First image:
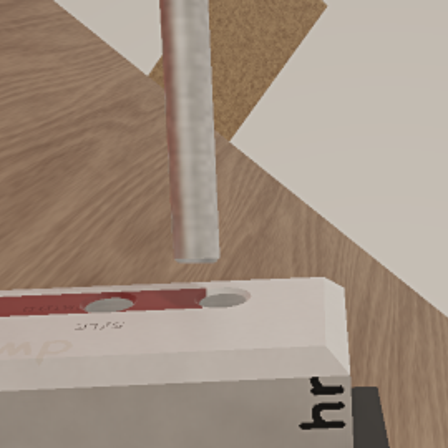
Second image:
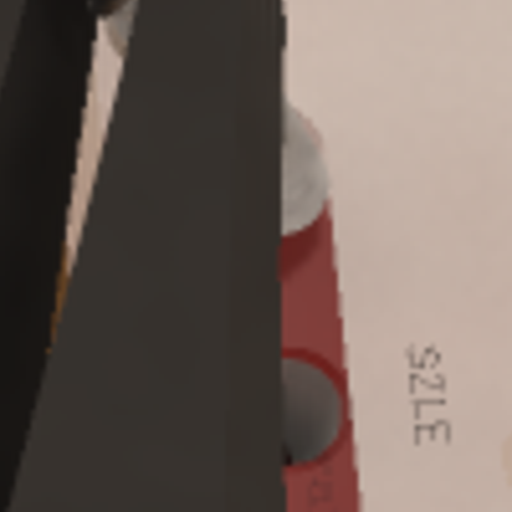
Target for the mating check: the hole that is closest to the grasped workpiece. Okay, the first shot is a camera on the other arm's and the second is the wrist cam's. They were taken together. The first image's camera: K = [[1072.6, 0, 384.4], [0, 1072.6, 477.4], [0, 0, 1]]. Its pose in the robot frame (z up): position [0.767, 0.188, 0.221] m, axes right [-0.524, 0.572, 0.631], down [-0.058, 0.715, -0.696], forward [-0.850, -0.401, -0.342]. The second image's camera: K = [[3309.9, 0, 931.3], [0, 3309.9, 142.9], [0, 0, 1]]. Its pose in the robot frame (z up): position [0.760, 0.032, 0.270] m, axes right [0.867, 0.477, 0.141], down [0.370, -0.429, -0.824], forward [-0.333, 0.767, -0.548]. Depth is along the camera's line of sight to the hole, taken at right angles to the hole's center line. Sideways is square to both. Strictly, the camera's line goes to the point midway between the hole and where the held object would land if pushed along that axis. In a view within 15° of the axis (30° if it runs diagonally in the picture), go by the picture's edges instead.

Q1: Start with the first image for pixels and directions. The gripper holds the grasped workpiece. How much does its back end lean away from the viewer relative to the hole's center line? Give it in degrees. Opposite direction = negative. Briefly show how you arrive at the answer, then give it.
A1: If it were straight, the grasped workpiece would be seen about 71° from end-on
It's seen about 89° from end-on
Its back end leans 89 - 71 = 18° away from the viewer, so its leading end points toward the viewer
Final answer: 18
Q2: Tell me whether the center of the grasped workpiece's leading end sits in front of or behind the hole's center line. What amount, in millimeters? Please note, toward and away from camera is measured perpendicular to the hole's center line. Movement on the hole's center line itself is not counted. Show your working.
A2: The first image: leading end at [197, 262], hole at [222, 297]
The second image: leading end at [279, 187], hole at [265, 161]
Let g be the gap along the axis, d the offset away from the first image's camera, and s the offset to the right in the first image
s ≈ -2.0 mm
In the first image it looks 3.4 mm out along the axis: 0.94 g + 0.35 d = 3.4
In the second image it looks 1.0 mm across the axis (right is positive): -0.75 d - 0.66 s = 1.0
Solving: g = 3.5 mm, d = 0.4 mm
Final answer: 0.4 mm behind
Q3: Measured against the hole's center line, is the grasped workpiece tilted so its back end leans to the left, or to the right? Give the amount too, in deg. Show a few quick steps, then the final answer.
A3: Leading end at [197, 262]
20 mm back along its center line: [185, 34]
If it were straight, that would be at [170, 33]
The difference has a component of 14.5 px to the right
At about 11.7 px/mm, that's 14.5 / 11.7 = 1.2 mm
Its back end leans asin(1.2 / 20) = 3° that way, so its leading end points to the left
Final answer: 3 degrees right
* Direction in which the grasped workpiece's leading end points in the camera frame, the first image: [0.01, 0.97, 0.22]
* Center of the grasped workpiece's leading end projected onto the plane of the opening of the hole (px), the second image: [266, 208]
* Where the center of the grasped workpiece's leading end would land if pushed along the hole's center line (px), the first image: [201, 297]
